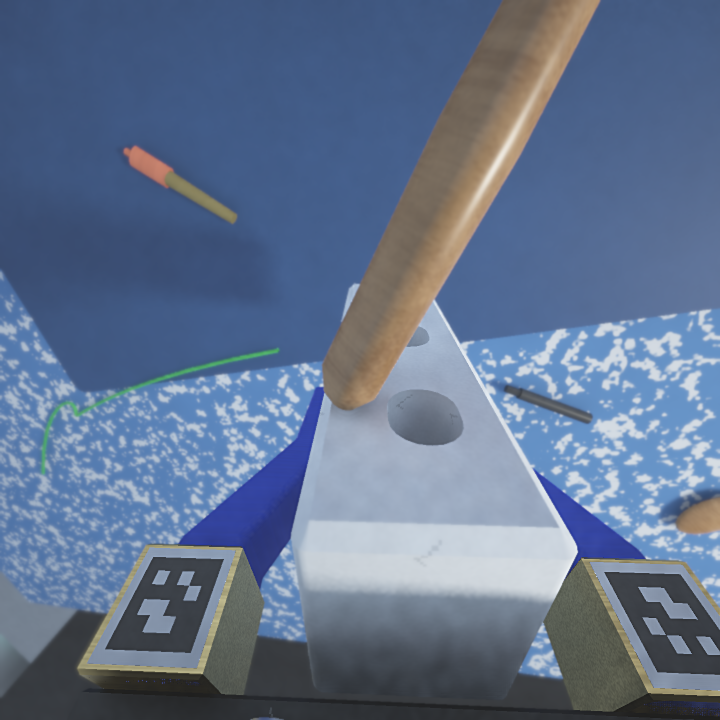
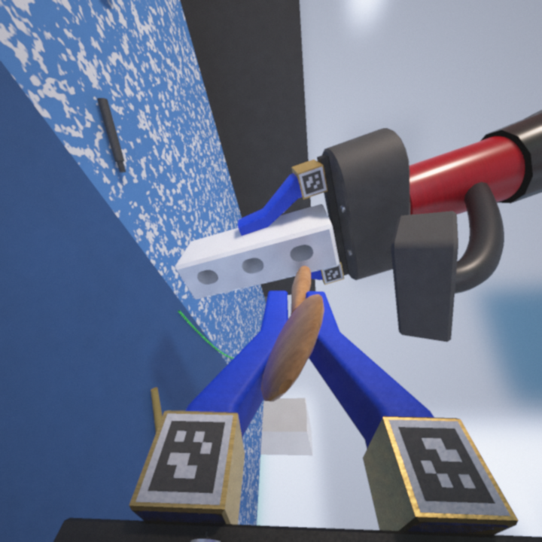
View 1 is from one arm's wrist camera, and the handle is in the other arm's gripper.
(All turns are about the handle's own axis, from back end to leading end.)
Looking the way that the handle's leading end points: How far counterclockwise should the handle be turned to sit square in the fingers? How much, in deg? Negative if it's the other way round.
33
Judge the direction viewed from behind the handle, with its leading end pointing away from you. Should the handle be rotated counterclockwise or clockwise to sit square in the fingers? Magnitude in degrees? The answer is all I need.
counterclockwise, 33°
